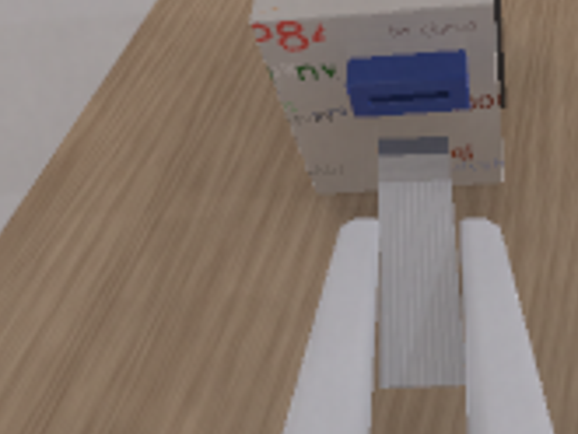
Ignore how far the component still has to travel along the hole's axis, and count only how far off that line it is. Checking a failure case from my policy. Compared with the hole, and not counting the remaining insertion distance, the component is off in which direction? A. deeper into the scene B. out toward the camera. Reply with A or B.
A

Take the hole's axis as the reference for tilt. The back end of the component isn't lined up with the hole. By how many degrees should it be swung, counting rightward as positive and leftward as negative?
-2°

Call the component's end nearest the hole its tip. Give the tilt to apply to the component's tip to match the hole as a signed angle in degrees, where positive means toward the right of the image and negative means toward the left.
+2°

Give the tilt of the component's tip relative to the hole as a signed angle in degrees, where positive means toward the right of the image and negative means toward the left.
-2°

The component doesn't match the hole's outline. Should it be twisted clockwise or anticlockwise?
anticlockwise
